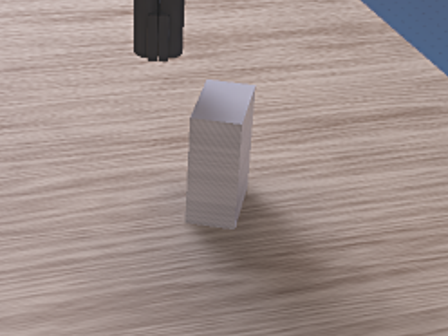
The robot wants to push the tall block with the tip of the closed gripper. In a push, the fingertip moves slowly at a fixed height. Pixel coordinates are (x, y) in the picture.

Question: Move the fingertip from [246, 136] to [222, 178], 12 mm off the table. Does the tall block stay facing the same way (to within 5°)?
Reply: Yes.

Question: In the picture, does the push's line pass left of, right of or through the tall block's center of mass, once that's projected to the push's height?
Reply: Through it

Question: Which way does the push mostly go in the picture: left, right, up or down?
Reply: down
